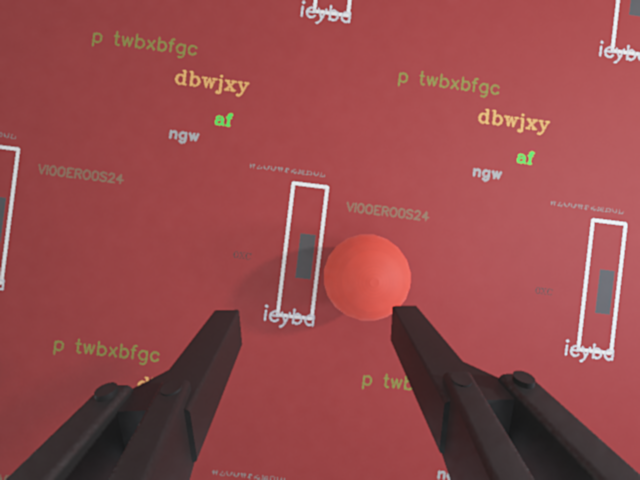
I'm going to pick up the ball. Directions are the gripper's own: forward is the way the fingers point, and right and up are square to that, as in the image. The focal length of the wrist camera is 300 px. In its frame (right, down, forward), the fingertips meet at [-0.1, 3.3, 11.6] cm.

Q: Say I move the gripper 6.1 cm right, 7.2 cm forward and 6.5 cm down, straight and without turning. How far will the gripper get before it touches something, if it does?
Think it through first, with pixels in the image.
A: Path of the gripper's tip: [316, 325] to [406, 352]
Height above the table: 9.4 cm to 0.8 cm
Nothing is in the way.
Answer: All the way
